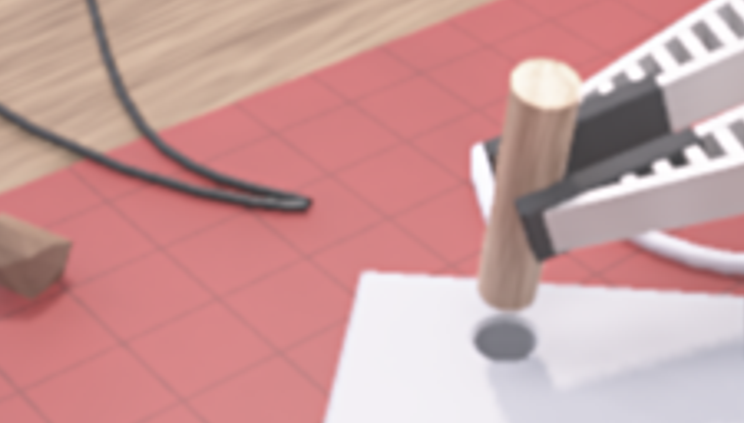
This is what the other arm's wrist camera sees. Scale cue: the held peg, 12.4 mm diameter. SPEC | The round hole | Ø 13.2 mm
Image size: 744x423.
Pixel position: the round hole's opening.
(505, 337)
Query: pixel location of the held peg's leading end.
(507, 288)
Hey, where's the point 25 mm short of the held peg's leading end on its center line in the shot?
(523, 203)
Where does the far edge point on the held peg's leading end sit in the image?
(508, 265)
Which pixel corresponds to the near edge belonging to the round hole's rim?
(505, 358)
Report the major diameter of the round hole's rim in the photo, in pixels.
64 px
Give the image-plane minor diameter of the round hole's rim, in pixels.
41 px
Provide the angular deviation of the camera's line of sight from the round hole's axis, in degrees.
49 degrees
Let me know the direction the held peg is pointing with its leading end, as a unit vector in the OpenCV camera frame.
[-0.17, 0.67, 0.73]
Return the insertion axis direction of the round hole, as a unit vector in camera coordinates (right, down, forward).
[-0.05, 0.80, 0.60]
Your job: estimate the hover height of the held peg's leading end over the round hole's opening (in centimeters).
1.32 cm
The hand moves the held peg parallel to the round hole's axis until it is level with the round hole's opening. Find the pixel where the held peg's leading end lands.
(505, 338)
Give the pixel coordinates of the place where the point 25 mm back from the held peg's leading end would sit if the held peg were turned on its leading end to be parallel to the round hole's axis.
(509, 187)
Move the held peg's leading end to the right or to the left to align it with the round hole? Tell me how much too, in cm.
Left, 0.01 cm
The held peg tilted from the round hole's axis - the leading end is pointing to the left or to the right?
Left
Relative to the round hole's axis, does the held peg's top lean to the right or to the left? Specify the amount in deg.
Right, 6 degrees
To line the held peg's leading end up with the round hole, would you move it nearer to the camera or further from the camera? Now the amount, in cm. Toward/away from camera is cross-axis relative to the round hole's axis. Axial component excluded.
Further, 0.03 cm
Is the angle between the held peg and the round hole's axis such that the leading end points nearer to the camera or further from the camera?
Further
